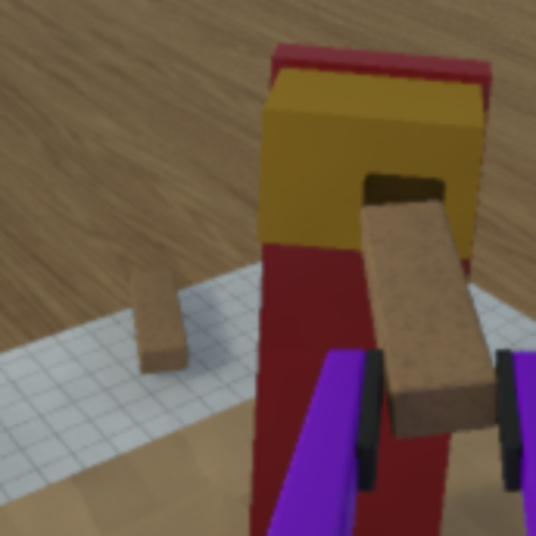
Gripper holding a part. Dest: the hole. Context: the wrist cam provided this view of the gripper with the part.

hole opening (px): (403,198)
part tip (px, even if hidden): (401,223)
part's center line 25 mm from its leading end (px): (420,302)
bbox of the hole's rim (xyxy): [361, 172, 447, 223]
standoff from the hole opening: 11 mm
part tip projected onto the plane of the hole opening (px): (403,196)
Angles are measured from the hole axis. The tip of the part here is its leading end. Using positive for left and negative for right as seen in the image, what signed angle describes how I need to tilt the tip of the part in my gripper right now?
-9°
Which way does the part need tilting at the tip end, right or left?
Right
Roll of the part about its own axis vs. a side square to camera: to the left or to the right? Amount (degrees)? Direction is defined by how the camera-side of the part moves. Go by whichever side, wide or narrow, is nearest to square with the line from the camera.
11° right
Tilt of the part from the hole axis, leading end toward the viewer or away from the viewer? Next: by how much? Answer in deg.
3° toward
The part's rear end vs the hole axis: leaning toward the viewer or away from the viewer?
away
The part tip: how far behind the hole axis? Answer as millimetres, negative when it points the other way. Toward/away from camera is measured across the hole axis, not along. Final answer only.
0
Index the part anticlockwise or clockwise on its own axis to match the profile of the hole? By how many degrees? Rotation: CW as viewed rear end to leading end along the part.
5° clockwise
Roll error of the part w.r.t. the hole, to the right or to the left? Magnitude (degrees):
5° left
